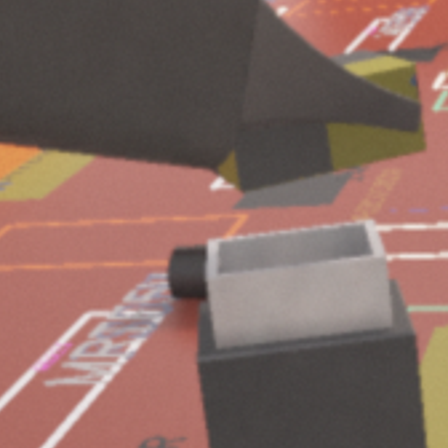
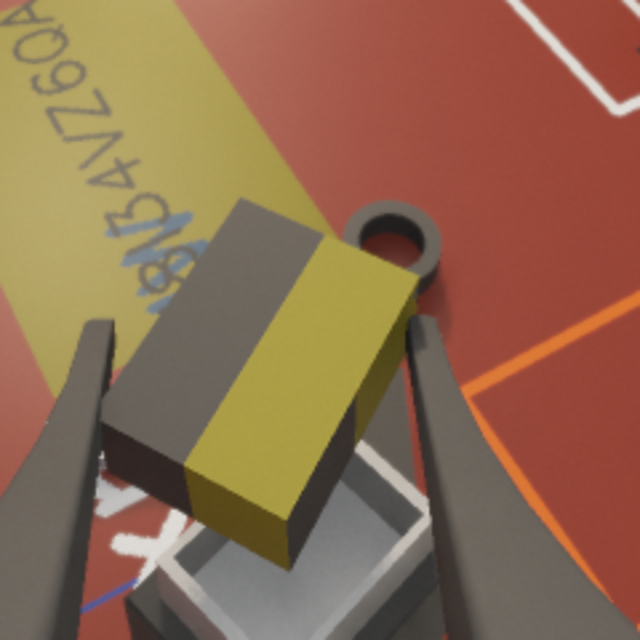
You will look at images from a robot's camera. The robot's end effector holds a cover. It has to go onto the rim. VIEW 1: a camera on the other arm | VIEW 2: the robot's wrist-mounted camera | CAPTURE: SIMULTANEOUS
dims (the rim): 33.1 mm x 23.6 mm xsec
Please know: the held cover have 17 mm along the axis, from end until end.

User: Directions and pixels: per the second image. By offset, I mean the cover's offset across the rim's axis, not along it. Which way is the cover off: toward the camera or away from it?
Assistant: Away from the camera, 13 mm.

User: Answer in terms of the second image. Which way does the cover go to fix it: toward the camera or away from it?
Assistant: Toward the camera, 13 mm.
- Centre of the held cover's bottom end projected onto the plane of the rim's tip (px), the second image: [266, 447]
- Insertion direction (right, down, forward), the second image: [-0.01, 0.69, 0.72]
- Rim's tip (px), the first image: [293, 248]

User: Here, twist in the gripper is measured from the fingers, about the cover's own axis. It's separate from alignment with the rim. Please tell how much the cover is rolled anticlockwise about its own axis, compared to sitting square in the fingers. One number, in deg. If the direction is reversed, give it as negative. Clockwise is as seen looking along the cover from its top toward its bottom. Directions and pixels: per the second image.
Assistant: -30
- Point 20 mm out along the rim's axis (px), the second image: [303, 473]
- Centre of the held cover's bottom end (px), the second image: [266, 404]
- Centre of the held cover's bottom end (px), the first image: [311, 159]
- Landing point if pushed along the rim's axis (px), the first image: [319, 225]
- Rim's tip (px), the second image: [300, 535]

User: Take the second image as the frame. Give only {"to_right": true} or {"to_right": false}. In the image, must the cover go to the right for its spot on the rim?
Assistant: {"to_right": true}

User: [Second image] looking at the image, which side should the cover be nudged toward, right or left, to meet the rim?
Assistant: right
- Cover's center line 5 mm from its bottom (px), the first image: [307, 134]

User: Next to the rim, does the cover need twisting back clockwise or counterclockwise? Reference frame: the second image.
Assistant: clockwise

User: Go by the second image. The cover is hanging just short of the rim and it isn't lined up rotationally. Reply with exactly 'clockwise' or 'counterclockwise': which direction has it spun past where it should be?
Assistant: counterclockwise
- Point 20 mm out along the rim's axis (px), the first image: [281, 146]
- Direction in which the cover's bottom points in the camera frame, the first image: [0.16, 0.95, 0.28]
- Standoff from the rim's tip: 14 mm
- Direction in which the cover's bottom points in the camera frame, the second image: [0.03, 0.69, 0.72]
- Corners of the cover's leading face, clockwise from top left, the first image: [203, 167], [374, 129], [427, 151], [240, 193]

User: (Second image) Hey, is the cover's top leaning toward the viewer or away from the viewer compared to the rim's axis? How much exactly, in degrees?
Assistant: 0°

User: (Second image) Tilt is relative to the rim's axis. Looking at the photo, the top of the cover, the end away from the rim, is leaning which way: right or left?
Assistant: left

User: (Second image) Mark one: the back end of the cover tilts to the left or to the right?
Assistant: left
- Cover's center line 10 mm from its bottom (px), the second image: [263, 369]
